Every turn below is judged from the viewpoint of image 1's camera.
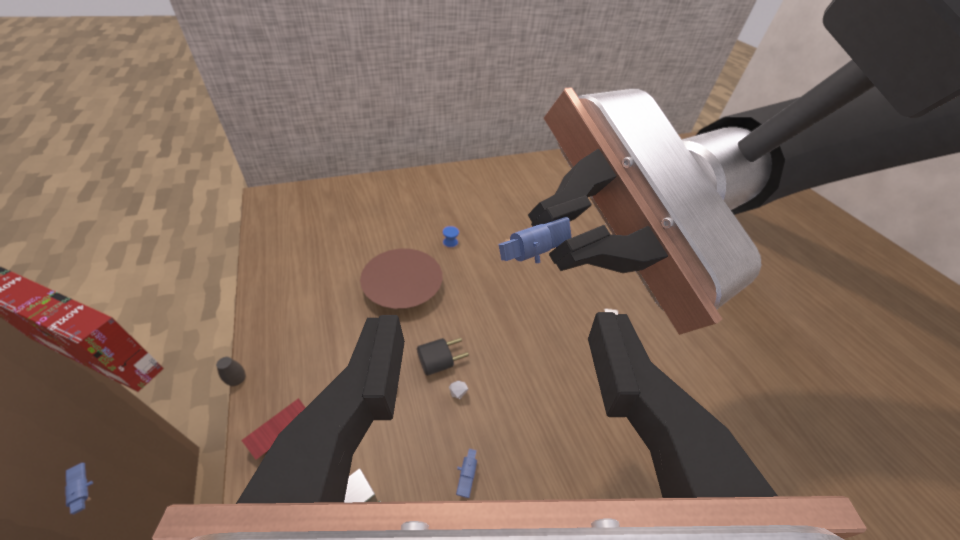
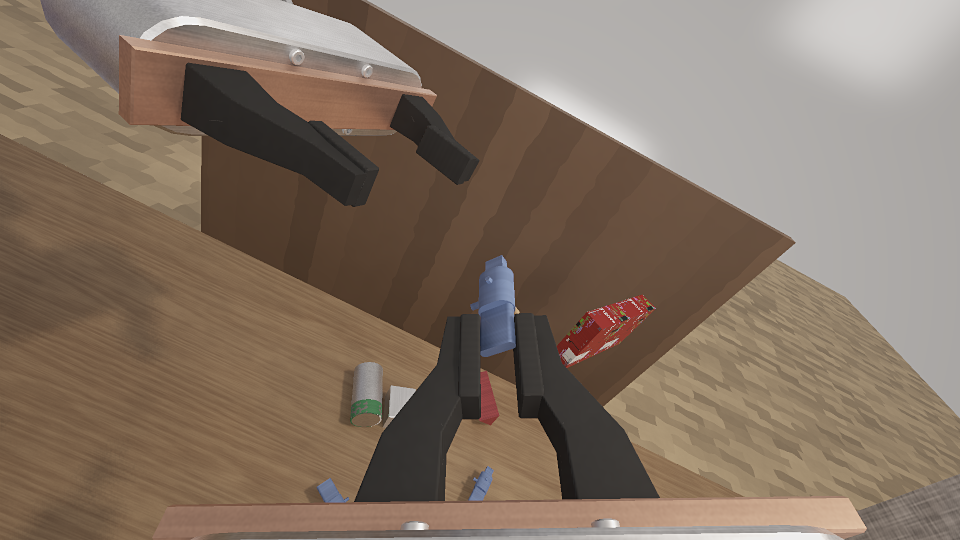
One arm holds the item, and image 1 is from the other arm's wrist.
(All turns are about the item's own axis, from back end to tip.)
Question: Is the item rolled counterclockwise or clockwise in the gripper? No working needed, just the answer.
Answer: clockwise
